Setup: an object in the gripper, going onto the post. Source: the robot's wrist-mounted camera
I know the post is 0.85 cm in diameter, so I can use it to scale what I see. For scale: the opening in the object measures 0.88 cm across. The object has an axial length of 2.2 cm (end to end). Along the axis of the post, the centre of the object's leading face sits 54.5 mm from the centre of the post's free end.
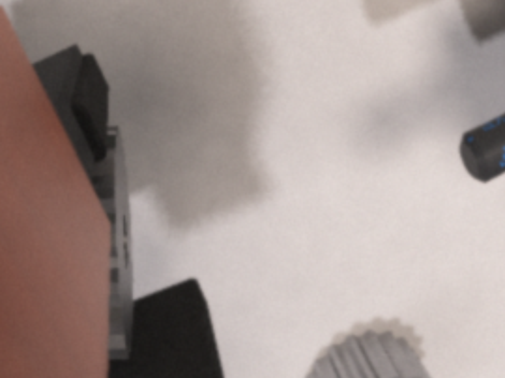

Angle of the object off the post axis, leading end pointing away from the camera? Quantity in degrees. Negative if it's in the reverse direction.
6
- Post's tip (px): (468, 160)
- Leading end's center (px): (125, 242)
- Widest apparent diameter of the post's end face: 39 px
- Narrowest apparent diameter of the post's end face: 13 px
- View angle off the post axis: 70 degrees
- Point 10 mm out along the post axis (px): (414, 186)
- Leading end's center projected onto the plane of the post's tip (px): (445, 103)
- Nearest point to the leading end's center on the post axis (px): (148, 299)
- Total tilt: 20 degrees
